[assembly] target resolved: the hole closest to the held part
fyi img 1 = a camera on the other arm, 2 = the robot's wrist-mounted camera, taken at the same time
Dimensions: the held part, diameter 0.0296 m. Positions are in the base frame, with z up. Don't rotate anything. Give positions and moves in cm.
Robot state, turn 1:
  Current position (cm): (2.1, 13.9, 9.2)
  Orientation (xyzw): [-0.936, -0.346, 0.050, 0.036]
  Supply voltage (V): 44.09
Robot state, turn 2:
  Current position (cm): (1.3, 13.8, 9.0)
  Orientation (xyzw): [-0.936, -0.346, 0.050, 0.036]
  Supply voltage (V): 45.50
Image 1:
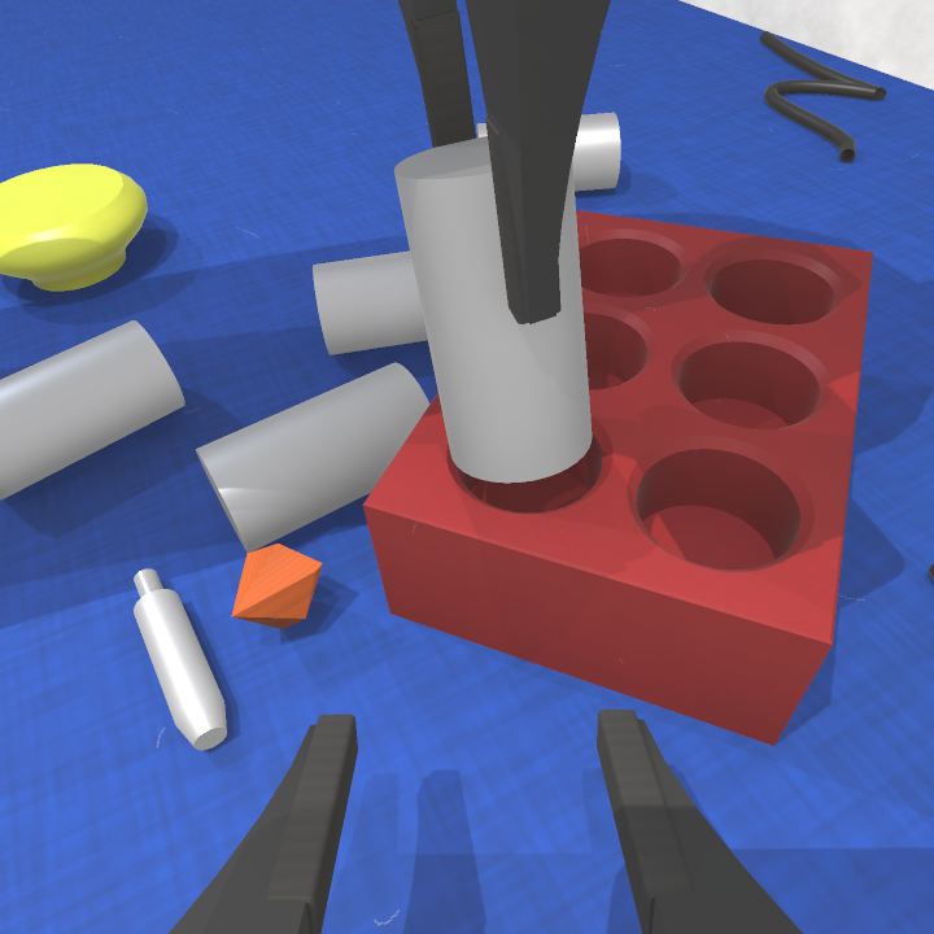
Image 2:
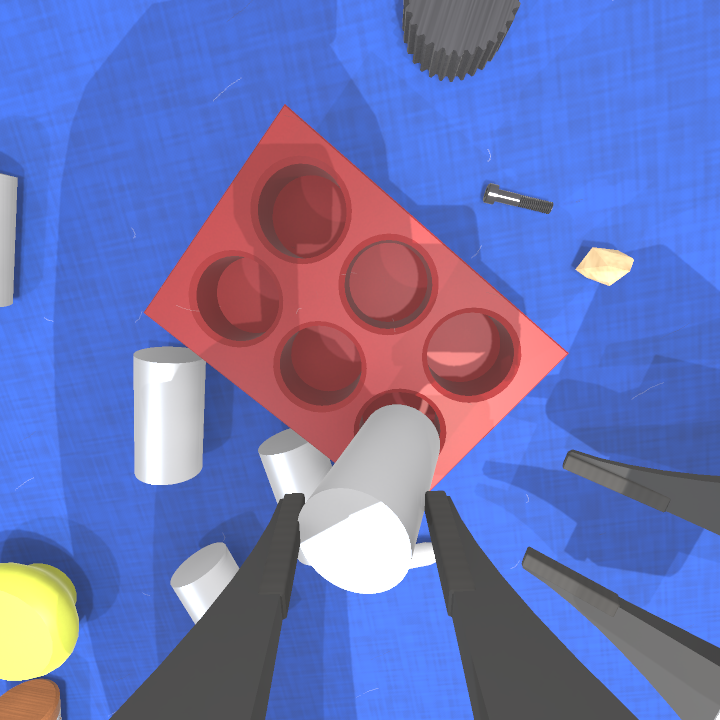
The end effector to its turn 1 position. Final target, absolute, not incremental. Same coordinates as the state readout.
(2.1, 13.9, 9.2)
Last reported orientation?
[-0.936, -0.346, 0.050, 0.036]
